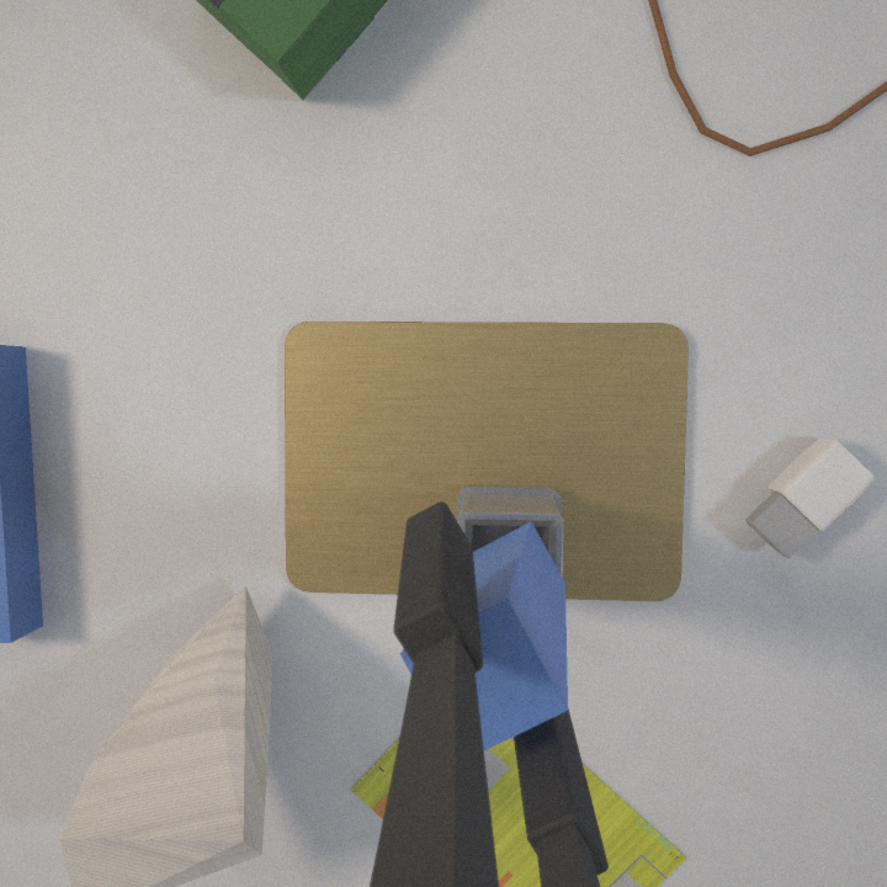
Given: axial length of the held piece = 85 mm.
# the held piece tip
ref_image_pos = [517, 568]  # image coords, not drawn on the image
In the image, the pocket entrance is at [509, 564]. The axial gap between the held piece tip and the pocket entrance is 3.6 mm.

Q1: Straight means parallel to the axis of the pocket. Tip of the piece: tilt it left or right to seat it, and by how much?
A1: Left by 4.4°
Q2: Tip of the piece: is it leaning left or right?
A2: Right.
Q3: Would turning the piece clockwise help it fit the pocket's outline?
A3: Yes.
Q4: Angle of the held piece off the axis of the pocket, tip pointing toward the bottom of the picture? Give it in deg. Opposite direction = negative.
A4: 2.7
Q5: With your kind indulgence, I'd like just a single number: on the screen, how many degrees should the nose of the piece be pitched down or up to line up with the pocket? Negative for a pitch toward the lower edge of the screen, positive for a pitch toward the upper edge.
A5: +2.7°
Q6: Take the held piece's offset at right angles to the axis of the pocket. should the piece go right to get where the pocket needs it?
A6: no
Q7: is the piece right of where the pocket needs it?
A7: yes
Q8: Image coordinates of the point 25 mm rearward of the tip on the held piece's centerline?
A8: [510, 590]
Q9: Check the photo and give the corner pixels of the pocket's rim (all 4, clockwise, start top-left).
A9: [472, 526], [549, 527], [547, 603], [471, 601]
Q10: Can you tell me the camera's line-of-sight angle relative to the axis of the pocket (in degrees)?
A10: 12.7 degrees
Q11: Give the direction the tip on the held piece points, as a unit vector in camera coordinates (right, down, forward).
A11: [0.14, -0.03, 0.99]
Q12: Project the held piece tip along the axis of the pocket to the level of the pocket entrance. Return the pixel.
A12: [517, 565]
